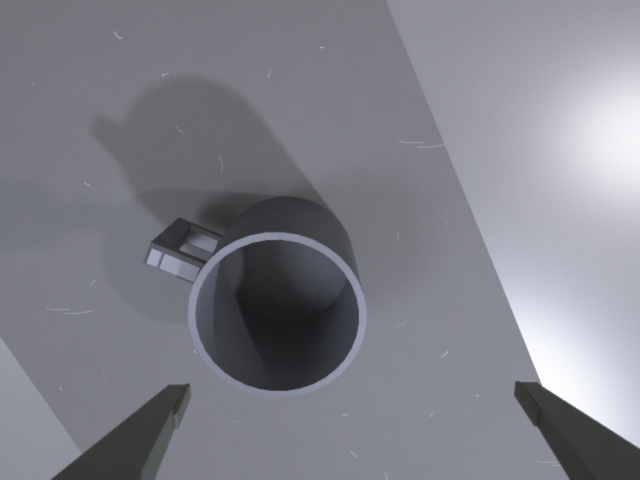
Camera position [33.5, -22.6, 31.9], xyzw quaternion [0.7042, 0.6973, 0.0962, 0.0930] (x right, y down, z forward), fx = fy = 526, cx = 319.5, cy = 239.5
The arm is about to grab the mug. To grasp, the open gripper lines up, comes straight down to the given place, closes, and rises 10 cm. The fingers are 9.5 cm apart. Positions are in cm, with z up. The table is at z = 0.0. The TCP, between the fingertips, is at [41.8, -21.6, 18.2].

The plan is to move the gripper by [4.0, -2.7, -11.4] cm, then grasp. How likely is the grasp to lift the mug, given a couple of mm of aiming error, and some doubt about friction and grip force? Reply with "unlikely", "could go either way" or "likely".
could go either way
